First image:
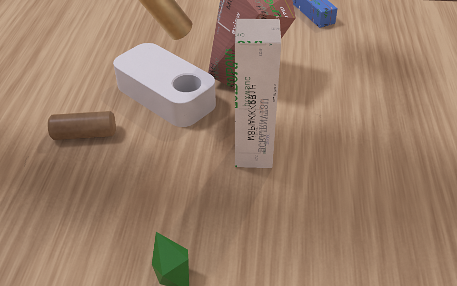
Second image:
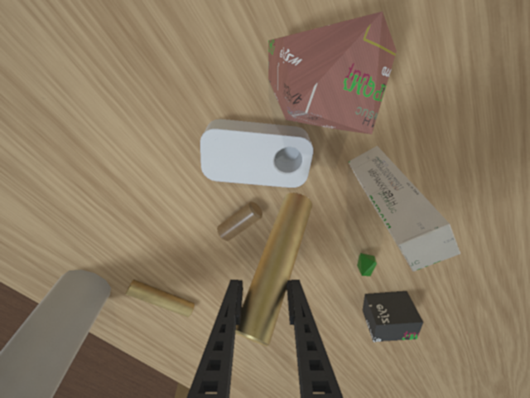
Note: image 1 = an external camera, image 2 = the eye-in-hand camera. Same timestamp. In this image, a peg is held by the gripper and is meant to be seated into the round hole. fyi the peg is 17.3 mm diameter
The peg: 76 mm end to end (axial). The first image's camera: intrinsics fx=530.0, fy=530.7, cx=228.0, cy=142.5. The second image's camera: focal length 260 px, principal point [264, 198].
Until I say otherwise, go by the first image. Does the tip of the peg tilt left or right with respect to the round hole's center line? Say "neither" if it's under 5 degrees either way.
right

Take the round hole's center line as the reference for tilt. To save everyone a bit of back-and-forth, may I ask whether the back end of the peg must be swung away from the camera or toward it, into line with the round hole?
Away

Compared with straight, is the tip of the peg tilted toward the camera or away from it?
The tip is tilted 3.4° away from the camera.

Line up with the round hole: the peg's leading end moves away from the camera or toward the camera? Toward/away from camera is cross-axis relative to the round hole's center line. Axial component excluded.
away

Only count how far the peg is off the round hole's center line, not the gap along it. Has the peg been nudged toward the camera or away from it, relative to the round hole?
Toward it
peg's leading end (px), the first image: [182, 30]
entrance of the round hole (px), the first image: [187, 82]
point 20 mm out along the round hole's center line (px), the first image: [185, 59]
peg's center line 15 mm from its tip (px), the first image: [168, 14]
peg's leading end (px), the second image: [298, 200]
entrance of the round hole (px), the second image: [288, 161]
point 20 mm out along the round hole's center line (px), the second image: [290, 174]
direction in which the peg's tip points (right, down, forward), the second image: [0.34, -0.79, 0.50]
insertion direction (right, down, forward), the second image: [0.00, -0.56, 0.83]
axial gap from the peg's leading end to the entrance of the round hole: 45.9 mm
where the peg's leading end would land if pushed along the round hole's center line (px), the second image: [291, 165]
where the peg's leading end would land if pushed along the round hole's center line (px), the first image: [186, 86]
